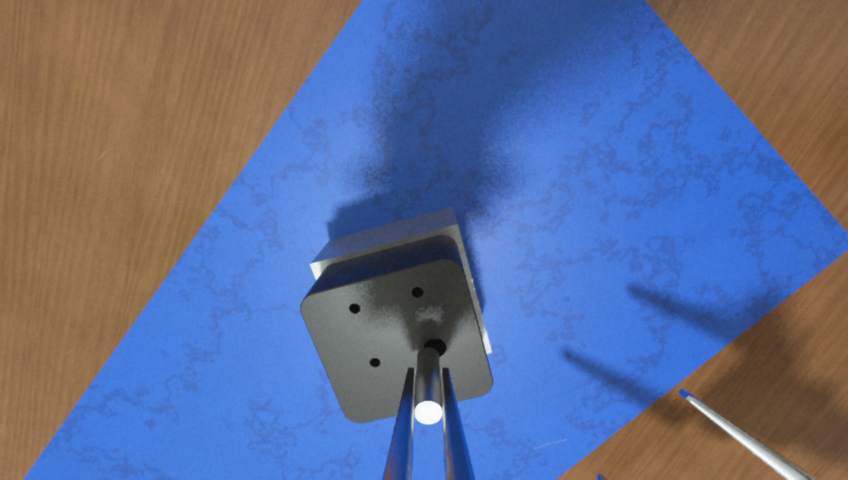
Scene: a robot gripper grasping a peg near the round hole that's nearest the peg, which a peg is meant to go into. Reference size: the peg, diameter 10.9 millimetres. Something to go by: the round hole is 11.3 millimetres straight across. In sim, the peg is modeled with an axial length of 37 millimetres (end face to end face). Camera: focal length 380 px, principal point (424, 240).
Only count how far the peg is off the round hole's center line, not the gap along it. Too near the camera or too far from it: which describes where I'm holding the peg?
Too far from it.
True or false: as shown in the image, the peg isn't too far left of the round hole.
False
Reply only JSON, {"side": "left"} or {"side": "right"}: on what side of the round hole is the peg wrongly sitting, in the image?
{"side": "left"}
